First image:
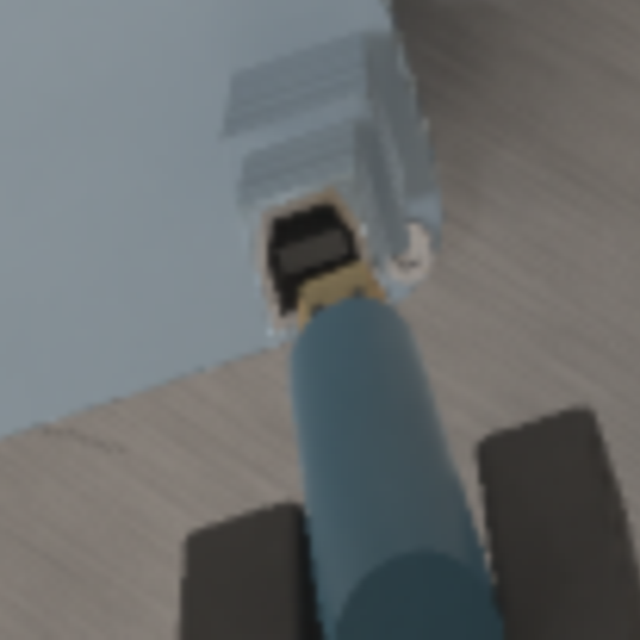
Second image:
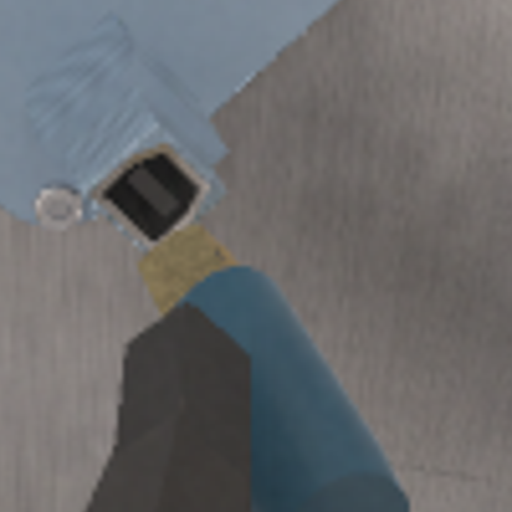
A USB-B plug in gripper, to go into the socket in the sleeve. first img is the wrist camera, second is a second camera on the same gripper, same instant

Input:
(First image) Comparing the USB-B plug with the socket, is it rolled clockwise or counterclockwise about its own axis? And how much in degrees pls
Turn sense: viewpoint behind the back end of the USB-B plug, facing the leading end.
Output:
Counterclockwise, 1°
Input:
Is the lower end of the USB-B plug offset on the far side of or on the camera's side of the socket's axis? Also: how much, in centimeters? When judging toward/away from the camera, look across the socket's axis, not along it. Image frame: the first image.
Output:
Camera's side, 0.02 cm
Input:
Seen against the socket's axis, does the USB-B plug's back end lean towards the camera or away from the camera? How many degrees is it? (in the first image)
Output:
Towards, 3°
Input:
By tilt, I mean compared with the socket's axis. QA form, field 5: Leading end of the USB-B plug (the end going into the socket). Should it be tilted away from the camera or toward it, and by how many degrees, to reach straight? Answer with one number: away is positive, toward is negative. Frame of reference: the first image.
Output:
-3°
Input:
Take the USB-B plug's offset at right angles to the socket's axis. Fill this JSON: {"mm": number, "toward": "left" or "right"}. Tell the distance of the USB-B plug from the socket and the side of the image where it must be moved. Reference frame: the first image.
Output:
{"mm": 2.9, "toward": "left"}
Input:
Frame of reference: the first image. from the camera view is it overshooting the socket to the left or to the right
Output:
to the right
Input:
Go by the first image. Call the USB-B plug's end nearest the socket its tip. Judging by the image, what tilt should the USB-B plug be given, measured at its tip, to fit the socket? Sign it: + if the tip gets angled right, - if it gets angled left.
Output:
6°
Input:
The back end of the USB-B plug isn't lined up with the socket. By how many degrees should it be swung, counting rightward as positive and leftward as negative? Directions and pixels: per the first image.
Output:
-6°
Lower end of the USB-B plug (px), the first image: [344, 318]
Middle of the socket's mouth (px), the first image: [312, 255]
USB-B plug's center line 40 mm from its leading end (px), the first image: [412, 621]
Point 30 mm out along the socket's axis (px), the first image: [306, 446]
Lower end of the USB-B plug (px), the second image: [187, 260]
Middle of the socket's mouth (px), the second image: [154, 194]
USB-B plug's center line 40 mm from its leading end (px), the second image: [319, 497]
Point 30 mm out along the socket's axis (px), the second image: [211, 322]
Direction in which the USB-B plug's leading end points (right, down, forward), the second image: [-0.33, -0.48, 0.81]
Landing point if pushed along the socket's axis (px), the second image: [167, 215]
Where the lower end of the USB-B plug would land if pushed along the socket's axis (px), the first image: [343, 254]
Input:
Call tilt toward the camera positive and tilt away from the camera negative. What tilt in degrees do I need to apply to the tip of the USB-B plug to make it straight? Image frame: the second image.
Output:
-6°
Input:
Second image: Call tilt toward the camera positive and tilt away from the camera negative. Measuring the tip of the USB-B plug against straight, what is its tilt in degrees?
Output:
+6°
